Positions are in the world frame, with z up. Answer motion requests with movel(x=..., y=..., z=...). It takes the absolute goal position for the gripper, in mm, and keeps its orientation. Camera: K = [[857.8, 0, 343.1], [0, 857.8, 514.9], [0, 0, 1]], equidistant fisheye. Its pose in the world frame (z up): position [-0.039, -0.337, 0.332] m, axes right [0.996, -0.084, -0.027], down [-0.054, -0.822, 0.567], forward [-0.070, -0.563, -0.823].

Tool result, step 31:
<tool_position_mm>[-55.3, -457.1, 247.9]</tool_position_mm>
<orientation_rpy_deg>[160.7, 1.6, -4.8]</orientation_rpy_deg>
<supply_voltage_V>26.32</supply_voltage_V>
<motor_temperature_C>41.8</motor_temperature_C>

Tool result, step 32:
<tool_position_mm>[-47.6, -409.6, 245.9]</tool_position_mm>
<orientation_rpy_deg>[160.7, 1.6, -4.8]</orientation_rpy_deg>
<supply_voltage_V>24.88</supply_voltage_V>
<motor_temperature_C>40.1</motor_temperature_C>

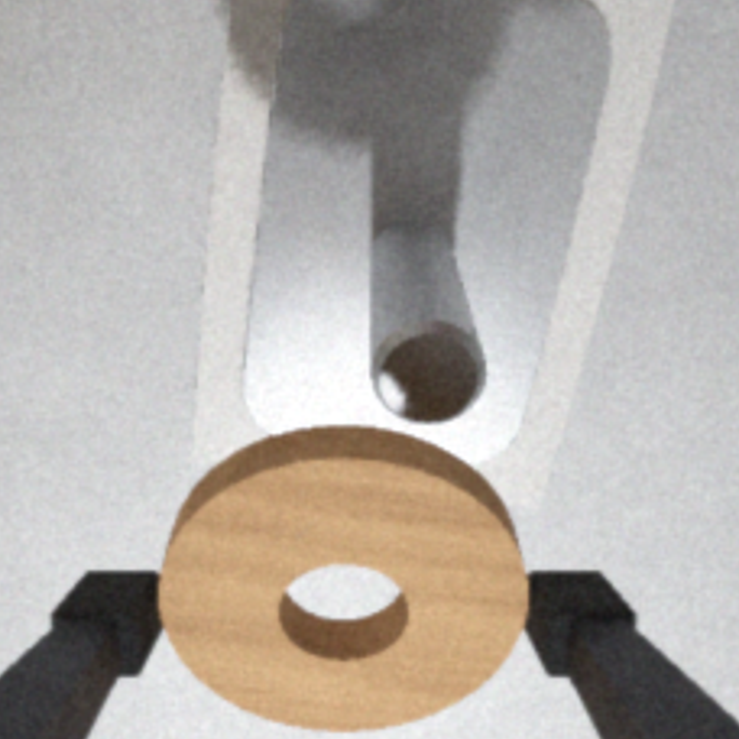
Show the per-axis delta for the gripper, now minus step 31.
[7.7, 47.5, -2.0]
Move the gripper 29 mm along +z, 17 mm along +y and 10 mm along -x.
movel(x=-57.6, y=-392.6, z=274.9)
